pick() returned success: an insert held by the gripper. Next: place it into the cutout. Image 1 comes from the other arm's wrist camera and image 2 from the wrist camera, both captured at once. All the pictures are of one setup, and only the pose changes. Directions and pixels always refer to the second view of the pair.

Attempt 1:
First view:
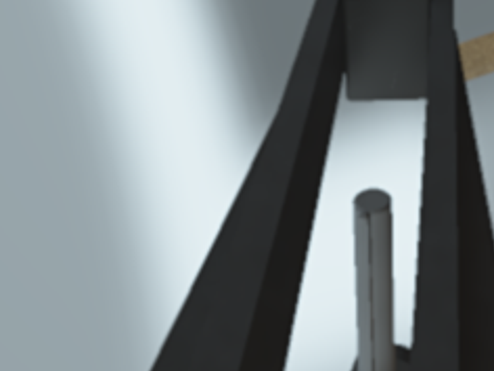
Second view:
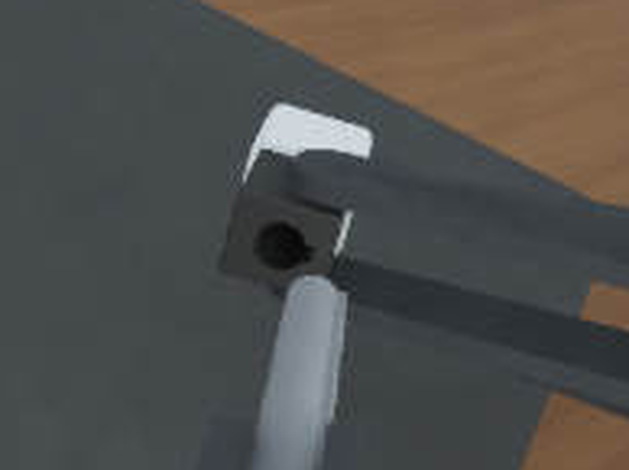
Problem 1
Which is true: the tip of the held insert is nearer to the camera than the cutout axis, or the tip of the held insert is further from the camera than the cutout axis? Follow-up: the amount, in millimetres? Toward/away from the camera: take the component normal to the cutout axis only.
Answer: 4.2 mm nearer
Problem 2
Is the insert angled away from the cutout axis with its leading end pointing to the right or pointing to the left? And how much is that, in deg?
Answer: 2.4° left
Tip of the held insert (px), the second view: (312,297)
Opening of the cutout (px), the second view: (279,246)

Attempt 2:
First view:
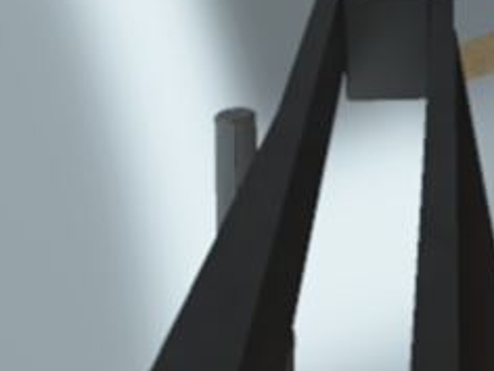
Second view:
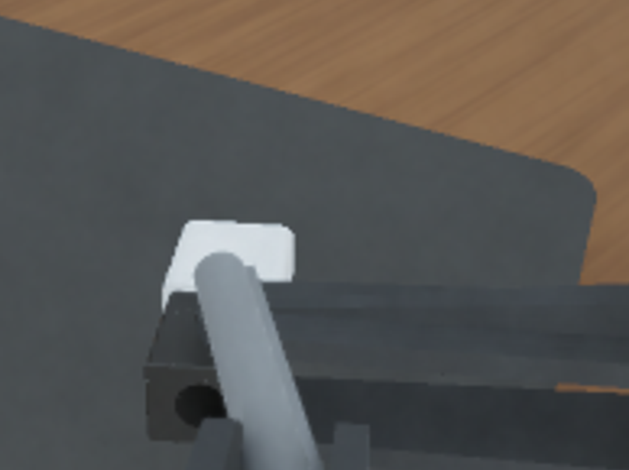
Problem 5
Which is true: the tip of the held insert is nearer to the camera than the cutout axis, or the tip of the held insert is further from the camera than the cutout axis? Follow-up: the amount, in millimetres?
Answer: 31.5 mm nearer
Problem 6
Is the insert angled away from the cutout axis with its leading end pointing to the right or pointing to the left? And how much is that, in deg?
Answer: 16.0° left
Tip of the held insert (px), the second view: (219,272)
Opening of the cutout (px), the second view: (201,406)

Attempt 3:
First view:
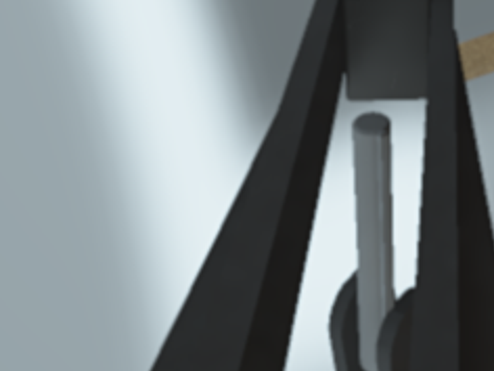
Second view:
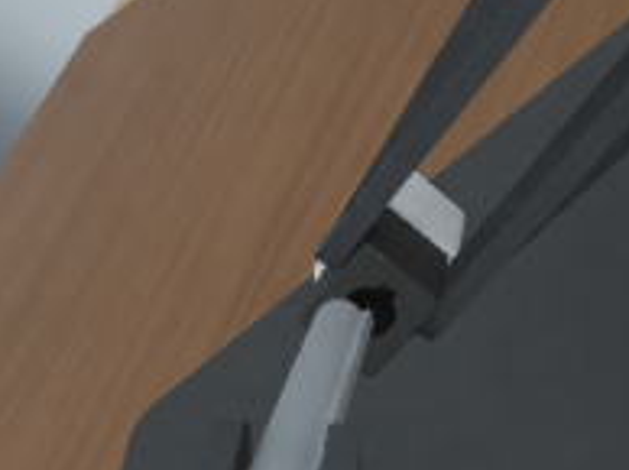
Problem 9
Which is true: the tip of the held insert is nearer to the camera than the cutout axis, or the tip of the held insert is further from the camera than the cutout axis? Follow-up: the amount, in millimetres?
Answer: 1.5 mm nearer
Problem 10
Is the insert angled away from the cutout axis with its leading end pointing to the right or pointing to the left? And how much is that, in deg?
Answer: 0.5° left
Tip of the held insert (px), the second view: (340,322)
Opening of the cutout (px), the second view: (368,313)
